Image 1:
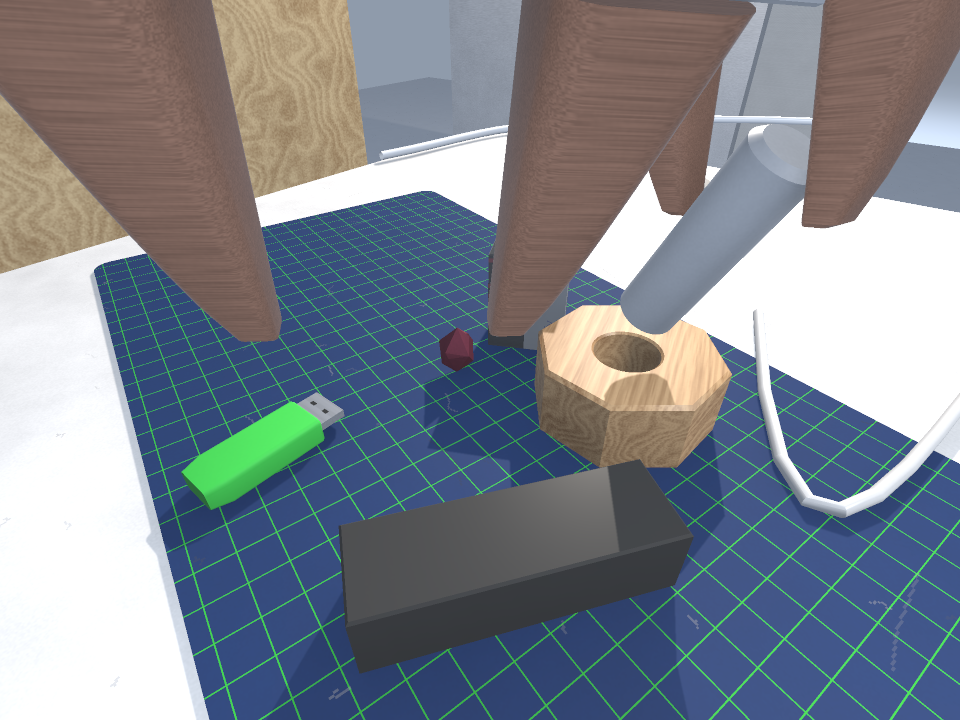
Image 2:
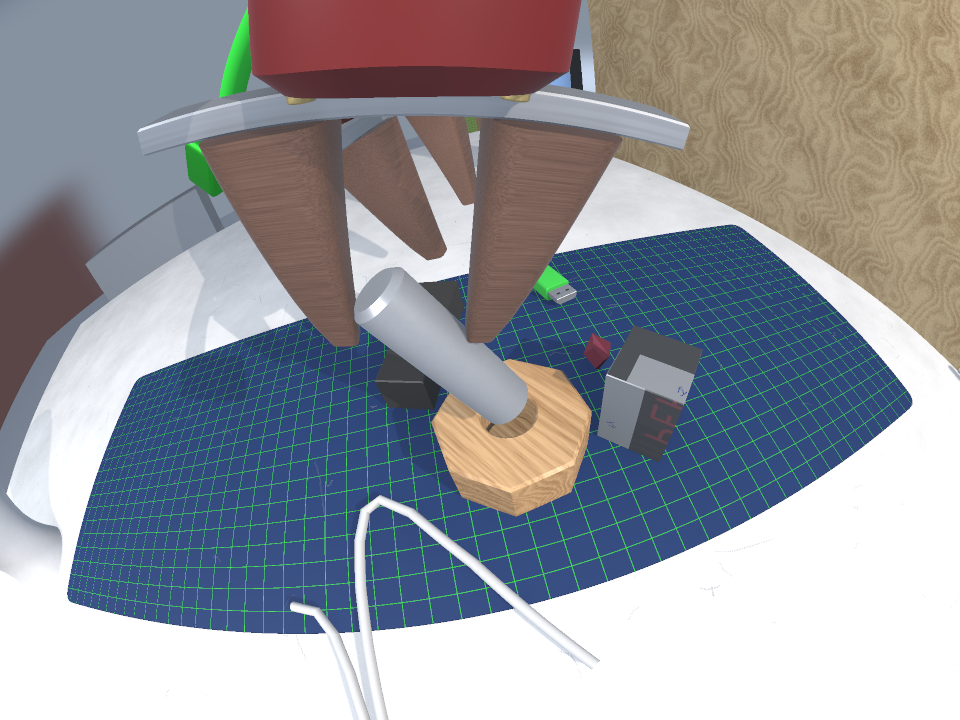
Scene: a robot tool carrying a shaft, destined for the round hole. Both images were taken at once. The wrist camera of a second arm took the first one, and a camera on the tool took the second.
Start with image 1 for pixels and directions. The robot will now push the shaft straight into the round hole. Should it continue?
Not yet. Tilt the shaft's back end 21° left and 18° away from the camera, pivoting on its tip. Shift the shaft 2.6 mm left and 4.0 mm towards the camera. Then guide it straight in.
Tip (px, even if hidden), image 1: (644, 313)
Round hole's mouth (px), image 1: (627, 350)
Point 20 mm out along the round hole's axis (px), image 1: (638, 295)
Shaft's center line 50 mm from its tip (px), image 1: (755, 188)
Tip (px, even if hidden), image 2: (508, 402)
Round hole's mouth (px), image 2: (508, 412)
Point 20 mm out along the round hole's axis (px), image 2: (502, 377)
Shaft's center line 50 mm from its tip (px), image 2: (404, 316)
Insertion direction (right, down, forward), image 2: [0.16, 0.69, 0.71]
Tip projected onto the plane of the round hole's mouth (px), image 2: (511, 422)
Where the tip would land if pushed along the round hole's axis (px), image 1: (637, 345)
